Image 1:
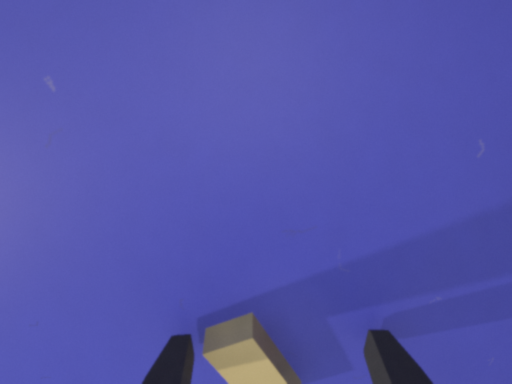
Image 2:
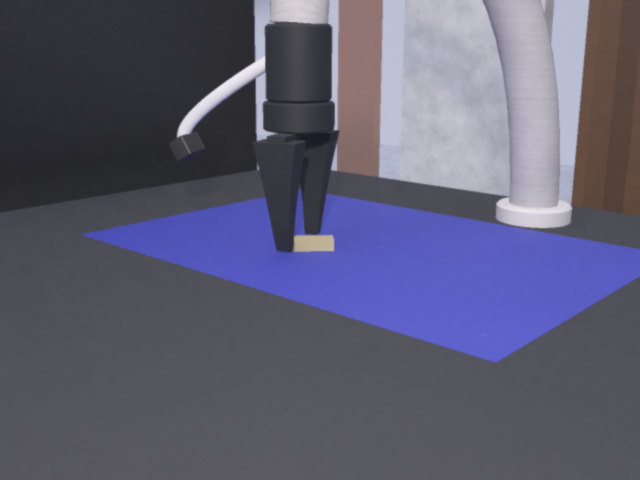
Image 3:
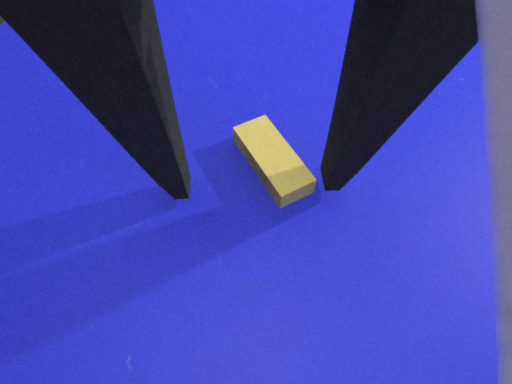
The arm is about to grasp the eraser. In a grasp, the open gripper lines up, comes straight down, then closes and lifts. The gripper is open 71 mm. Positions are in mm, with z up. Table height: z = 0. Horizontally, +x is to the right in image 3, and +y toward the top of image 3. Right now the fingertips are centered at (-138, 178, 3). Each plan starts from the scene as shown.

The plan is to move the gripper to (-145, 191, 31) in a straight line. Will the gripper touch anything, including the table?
No.

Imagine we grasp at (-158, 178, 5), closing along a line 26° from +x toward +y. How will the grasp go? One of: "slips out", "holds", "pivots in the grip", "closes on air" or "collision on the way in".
collision on the way in

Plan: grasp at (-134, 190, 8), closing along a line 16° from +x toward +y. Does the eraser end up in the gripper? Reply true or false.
true
